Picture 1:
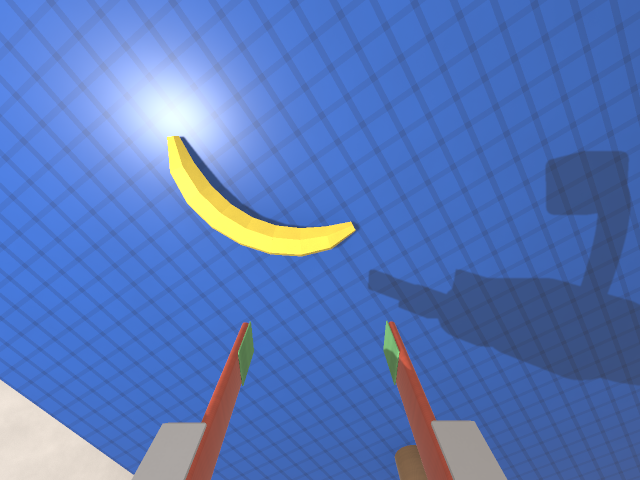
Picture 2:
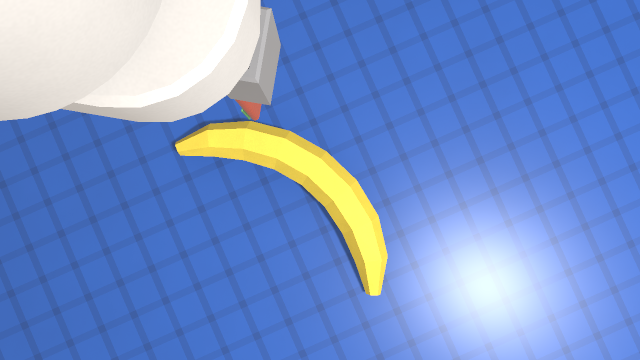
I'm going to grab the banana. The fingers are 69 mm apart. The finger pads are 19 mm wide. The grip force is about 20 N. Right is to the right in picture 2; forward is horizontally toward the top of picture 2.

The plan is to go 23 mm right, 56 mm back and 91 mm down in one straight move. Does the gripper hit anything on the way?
No
